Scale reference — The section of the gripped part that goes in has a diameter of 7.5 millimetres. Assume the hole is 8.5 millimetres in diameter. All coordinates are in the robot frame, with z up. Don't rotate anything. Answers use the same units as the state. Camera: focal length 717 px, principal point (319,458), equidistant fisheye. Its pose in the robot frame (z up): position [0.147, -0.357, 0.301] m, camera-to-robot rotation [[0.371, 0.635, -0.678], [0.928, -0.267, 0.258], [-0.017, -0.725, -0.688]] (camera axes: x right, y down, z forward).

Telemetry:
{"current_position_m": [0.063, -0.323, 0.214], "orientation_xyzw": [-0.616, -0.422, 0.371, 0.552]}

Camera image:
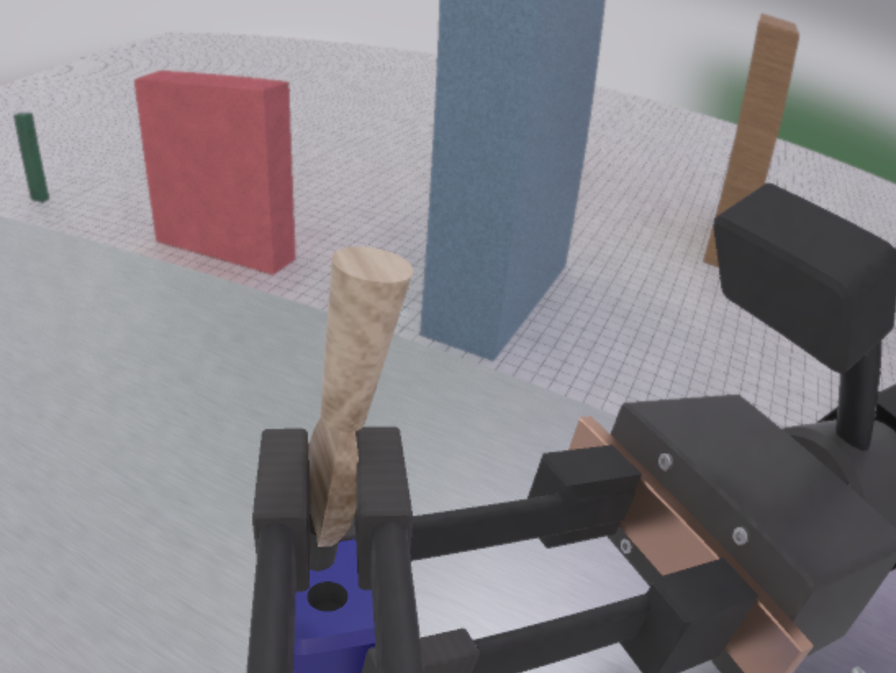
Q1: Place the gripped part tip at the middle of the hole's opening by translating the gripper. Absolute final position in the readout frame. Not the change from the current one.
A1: [0.062, -0.320, 0.199]
